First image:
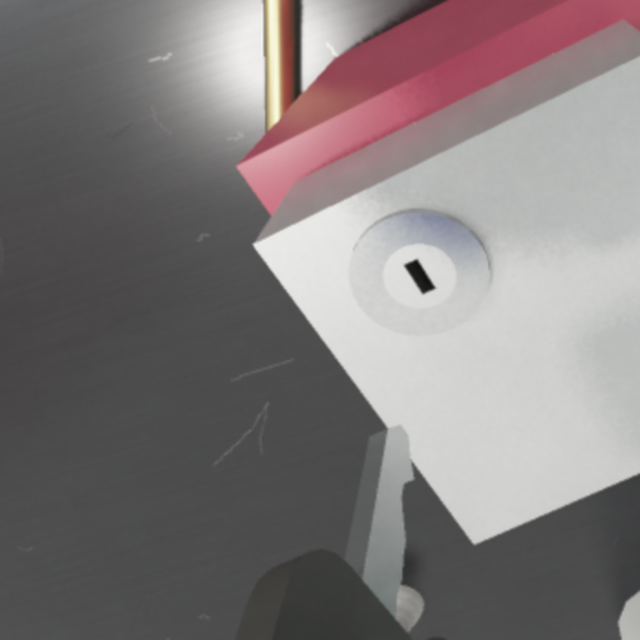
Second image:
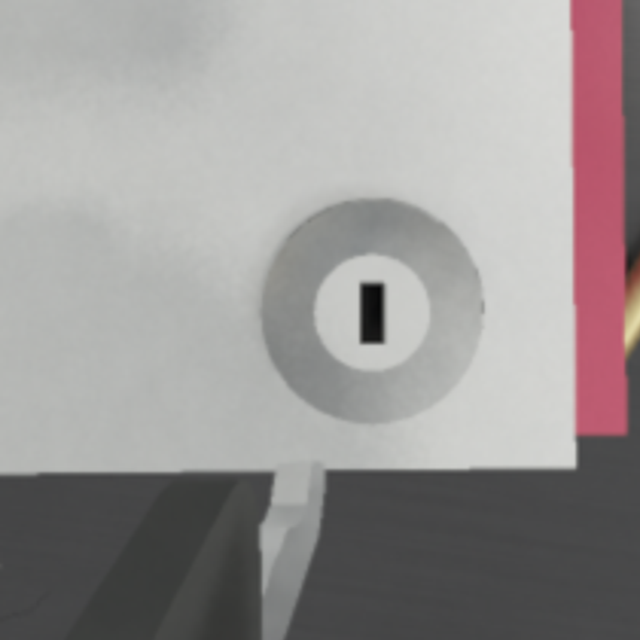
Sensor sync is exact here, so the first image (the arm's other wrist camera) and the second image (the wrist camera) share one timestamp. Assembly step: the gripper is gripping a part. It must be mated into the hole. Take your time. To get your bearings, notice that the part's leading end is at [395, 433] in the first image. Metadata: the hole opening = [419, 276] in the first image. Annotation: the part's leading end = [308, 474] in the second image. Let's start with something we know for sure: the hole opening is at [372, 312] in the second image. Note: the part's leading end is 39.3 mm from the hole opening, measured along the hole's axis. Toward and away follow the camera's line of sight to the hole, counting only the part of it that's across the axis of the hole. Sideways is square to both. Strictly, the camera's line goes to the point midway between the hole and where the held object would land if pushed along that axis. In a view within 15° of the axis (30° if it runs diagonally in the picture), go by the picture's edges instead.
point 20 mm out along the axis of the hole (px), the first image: [410, 343]
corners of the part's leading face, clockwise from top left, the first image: [382, 432], [400, 424], [408, 435], [390, 443]
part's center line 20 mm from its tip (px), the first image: [373, 578]
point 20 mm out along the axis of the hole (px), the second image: [344, 379]
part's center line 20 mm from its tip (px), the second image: [246, 629]
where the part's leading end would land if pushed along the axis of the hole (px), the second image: [373, 313]
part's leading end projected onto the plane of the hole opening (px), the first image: [419, 276]

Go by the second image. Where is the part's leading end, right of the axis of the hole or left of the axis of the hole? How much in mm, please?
0 mm

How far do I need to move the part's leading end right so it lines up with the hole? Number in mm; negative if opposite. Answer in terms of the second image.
0

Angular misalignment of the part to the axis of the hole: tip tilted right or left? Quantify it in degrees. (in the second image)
0 deg

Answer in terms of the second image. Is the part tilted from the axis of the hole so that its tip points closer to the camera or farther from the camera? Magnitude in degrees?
0 deg

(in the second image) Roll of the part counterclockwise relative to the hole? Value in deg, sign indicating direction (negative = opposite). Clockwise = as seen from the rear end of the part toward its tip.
0

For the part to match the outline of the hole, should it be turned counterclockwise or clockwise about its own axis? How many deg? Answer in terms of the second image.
0 deg
